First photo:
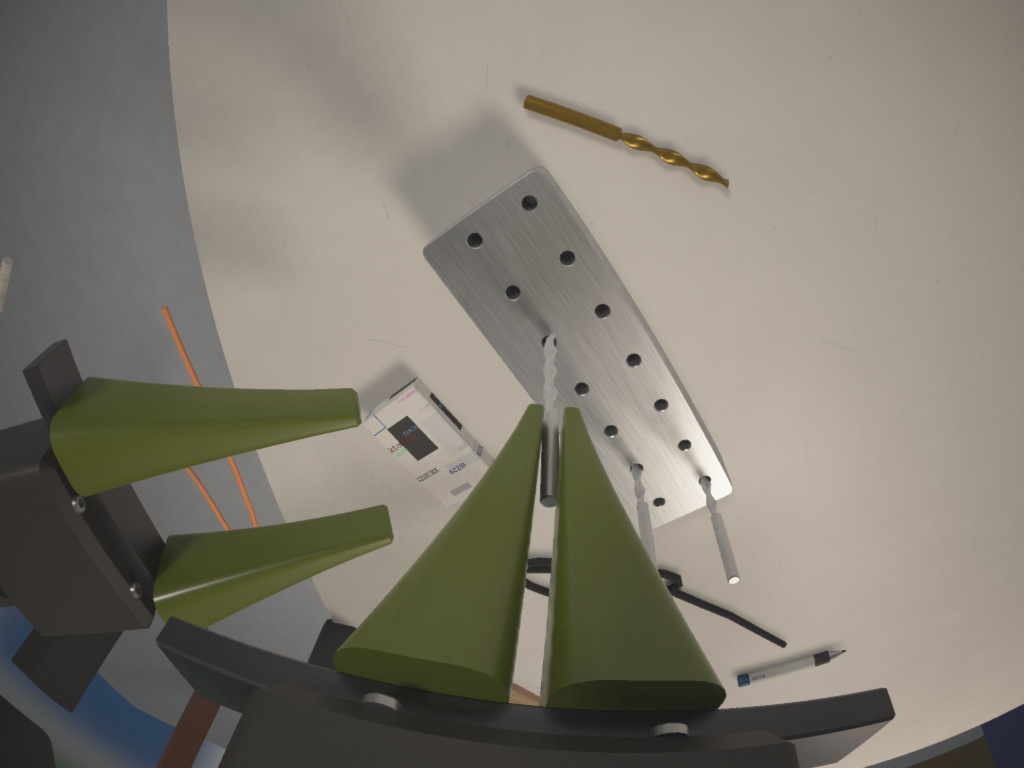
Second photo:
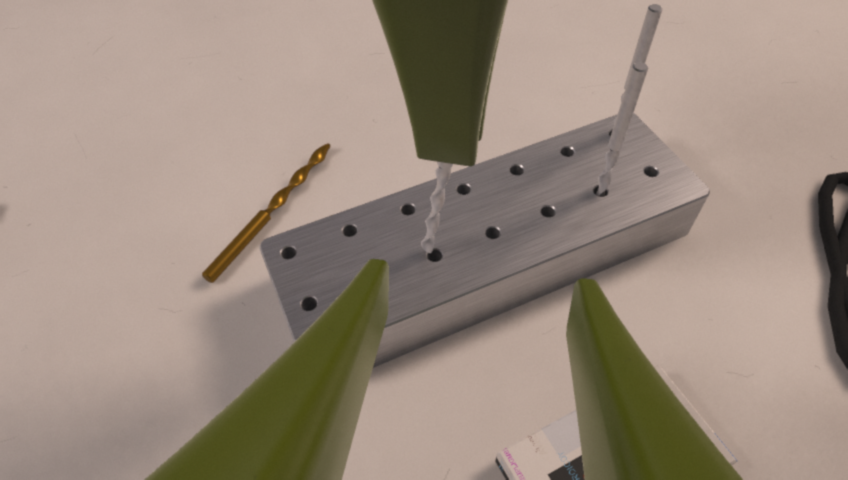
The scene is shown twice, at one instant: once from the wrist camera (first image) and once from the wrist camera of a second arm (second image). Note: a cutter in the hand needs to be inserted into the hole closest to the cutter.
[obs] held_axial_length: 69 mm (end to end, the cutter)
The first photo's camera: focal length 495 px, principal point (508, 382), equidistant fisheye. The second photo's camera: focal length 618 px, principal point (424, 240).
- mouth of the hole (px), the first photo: (548, 342)
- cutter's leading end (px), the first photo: (550, 337)
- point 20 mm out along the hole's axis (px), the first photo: (546, 369)
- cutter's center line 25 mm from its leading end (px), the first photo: (550, 383)
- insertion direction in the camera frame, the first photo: [0.11, -0.48, 0.87]
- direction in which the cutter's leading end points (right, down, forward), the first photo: [0.07, -0.59, 0.80]
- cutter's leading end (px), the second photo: (426, 248)
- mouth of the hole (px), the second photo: (434, 254)
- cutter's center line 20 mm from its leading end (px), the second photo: (435, 207)
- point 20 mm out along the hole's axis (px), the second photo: (434, 215)
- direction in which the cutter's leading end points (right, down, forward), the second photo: [-0.13, 0.61, 0.79]
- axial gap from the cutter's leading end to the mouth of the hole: 2.1 mm
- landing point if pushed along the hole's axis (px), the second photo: (426, 252)
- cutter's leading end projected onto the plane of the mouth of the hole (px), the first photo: (550, 335)
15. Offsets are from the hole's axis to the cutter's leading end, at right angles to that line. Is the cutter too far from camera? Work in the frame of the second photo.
Yes
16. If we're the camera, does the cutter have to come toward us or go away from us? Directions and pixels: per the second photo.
toward us
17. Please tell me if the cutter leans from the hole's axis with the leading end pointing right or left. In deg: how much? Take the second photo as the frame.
8° left
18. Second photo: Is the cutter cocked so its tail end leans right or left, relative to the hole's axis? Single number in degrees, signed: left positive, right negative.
-8
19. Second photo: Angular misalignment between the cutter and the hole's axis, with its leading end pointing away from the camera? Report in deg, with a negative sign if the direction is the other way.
-1
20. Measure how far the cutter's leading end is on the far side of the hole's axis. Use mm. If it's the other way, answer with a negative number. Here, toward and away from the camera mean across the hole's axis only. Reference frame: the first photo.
-2.7
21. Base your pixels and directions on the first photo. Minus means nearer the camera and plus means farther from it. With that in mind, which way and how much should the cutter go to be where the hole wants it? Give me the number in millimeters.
+2.7 mm
